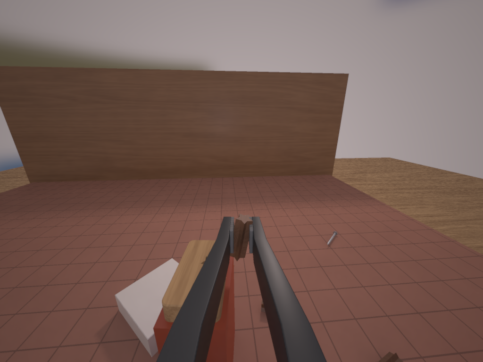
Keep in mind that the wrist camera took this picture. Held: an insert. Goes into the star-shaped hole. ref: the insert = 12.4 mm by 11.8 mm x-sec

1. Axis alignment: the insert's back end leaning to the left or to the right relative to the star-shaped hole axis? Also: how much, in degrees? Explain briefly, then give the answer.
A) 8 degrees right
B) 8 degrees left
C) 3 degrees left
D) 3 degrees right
Leading end at (237, 254)
30 mm back along its center line: (243, 224)
If it were straight, that would be at (236, 221)
The difference has a component of 5.7 px to the right
At about 1.35 px/mm, that's 5.7 / 1.35 = 4.2 mm
Its back end leans asin(4.2 / 30) = 8° that way, so its leading end points to the left
So: A
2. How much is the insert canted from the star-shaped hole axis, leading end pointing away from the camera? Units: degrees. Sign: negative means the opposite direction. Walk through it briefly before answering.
Leading end at (237, 254)
30 mm back along its center line: (243, 224)
If it were straight, that would be at (236, 221)
The difference has a component of 2.4 px nearer to the camera
At about 0.74 px/mm, that's 2.4 / 0.74 = 3.2 mm
Its back end leans asin(3.2 / 30) = 6° that way, so its leading end points further from the camera
So: +6
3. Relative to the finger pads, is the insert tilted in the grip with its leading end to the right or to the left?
left
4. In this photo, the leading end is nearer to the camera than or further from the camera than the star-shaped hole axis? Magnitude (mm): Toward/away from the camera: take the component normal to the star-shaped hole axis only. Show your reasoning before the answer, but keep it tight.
Leading end at (237, 254), star-shaped hole at (209, 261)
Gap along the axis ≈ 2.8 mm
Pushed straight in, it lands at (237, 257)
Its miss has a component of 1.5 px further from the camera
Scale that way ≈ 0.91 px/mm
Offset = 1.5 / 0.91 = 1.6 mm
So: further, 1.6 mm
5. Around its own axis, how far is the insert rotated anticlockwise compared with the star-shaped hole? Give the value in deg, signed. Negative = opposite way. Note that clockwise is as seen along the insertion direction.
+1
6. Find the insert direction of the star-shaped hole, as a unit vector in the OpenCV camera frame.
[0.00, 0.95, 0.32]
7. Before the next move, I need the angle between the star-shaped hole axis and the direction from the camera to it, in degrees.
48 degrees
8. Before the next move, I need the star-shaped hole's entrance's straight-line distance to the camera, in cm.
15.8 cm
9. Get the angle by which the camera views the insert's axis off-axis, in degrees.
45 degrees
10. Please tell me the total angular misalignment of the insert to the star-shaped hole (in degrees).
10 degrees
